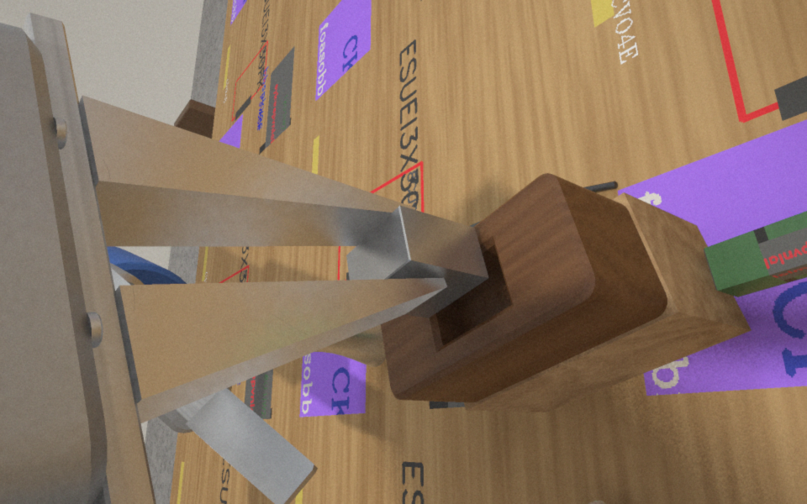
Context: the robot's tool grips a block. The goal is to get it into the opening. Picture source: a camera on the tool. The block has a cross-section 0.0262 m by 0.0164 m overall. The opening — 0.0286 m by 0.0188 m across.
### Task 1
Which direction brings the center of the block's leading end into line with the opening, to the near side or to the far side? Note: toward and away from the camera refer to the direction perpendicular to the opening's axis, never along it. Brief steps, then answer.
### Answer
Leading end at (451, 274), opening at (463, 296)
Gap along the axis ≈ 1.7 mm
Pushed straight in, it lands at (456, 275)
Its miss has a component of 11.5 px to the far side
Scale that way ≈ 2.32 px/mm
Offset = 11.5 / 2.32 = 5.0 mm
So: near side
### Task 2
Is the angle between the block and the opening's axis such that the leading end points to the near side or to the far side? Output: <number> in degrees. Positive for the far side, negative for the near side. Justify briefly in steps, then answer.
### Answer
If it were straight, the block would be seen about 49° from end-on
It's seen about 49° from end-on
Its tail end leans 49 - 49 = 0°
So: 0
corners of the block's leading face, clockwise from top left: (419, 271), (475, 228), (489, 278), (429, 318)
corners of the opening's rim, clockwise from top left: (426, 289), (490, 243), (507, 303), (438, 345)
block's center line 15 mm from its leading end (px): (411, 265)
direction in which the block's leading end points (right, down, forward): [0.79, 0.18, 0.58]
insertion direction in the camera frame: [0.79, 0.18, 0.58]
